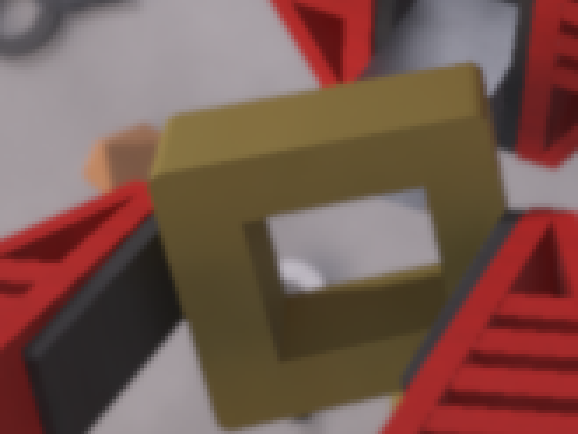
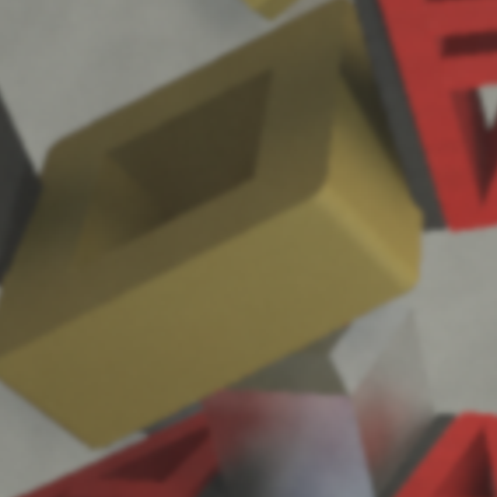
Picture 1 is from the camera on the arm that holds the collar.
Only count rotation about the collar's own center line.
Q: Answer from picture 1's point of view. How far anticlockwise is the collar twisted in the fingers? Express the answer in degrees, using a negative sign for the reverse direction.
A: 4.0

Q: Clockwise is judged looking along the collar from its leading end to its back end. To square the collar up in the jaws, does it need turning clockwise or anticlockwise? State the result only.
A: Anticlockwise
